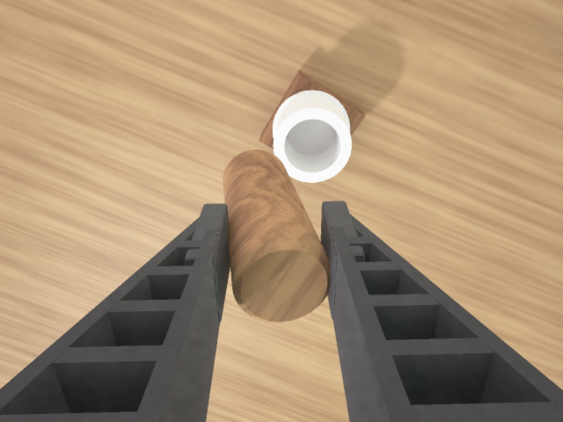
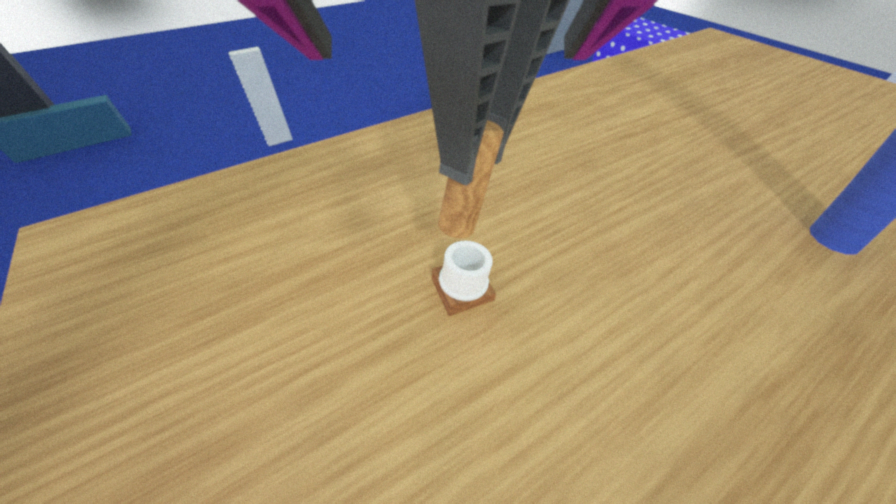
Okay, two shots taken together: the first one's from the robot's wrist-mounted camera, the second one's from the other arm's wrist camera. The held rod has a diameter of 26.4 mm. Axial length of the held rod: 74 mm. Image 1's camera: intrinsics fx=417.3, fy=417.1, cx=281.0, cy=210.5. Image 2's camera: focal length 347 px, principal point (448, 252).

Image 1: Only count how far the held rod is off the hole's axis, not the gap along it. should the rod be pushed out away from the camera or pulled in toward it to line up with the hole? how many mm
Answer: pushed out away from the camera, 1 mm

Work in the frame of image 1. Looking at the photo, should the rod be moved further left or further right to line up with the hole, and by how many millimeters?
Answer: Further right, 25 mm

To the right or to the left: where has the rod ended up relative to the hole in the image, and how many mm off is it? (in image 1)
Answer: To the left, 25 mm

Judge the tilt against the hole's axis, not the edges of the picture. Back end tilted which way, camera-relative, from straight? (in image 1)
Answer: Toward the camera.

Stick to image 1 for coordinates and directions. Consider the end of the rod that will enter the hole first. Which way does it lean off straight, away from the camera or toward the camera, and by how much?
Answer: Away from the camera, 2°

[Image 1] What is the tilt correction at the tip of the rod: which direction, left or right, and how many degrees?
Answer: Right, 11°

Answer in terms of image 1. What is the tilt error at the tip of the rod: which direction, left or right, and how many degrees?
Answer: Left, 11°

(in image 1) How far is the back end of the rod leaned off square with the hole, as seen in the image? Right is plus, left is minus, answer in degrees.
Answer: 11°
